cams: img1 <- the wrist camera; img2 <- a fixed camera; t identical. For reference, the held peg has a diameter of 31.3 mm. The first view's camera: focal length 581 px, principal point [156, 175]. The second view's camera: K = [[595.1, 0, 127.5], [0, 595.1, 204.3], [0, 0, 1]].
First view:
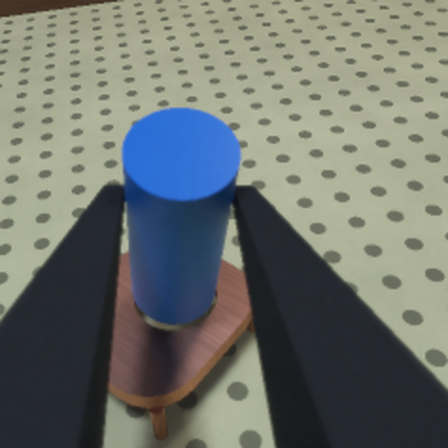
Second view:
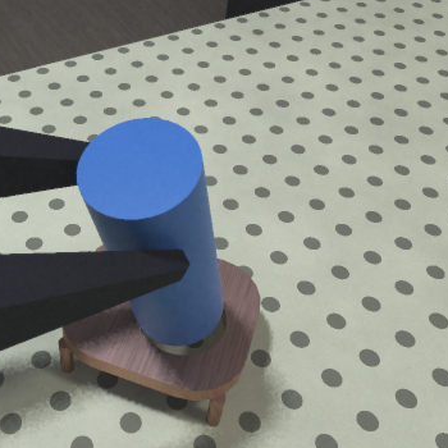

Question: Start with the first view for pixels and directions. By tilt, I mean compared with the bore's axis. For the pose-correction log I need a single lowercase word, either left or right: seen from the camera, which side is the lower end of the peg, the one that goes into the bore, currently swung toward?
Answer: left
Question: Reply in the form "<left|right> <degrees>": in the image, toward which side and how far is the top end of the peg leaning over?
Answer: right 4
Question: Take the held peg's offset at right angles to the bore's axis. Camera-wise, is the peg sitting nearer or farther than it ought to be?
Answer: nearer
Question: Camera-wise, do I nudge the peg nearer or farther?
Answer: farther
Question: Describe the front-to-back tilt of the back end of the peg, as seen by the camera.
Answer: Leaning toward the camera
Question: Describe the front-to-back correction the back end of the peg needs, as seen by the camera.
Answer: Leaning away from the camera
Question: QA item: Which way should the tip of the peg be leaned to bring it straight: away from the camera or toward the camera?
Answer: The tip should be leaned 15° toward the camera.
